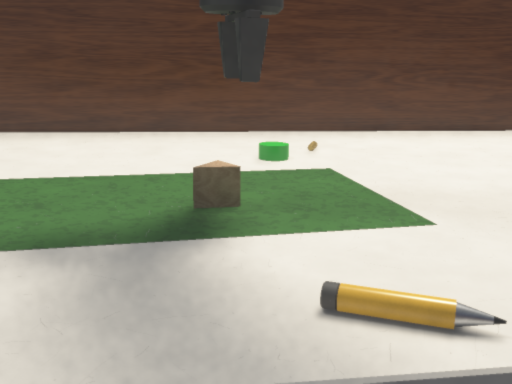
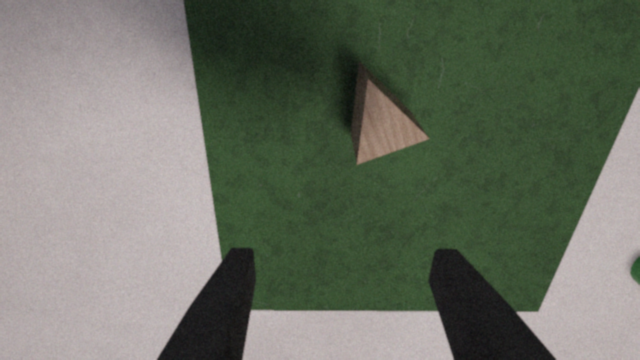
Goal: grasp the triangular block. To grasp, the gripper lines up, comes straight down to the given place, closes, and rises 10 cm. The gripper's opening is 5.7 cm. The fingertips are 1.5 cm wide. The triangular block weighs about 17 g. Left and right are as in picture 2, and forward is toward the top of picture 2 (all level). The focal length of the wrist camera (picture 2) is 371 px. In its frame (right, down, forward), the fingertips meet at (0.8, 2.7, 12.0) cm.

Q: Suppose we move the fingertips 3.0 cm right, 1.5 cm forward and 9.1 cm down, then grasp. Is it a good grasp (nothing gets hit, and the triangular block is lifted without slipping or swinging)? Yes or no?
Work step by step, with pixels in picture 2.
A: Open fingertips: (336, 118) and (446, 120)
Their height above the table: 2.5 cm
Way in: clear.
The fingers overlap it by 1.3 cm from their tips.
Width at the pads: 3.3 cm
Once gripped, the pads press on it head-on.
Weight: about 17 g
Center of mass: (379, 115), 0.4 cm horizontally from the middle of where it's gripped
The pads can hold that.
Answer: Yes
